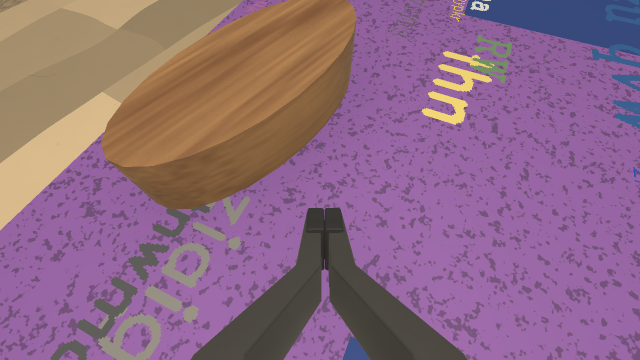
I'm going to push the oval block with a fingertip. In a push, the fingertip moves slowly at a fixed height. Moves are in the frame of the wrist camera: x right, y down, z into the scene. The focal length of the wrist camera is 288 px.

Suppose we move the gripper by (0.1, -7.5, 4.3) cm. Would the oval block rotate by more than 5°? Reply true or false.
true

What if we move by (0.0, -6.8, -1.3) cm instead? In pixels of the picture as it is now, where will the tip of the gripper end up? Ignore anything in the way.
(324, 31)

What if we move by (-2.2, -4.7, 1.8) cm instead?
(273, 115)
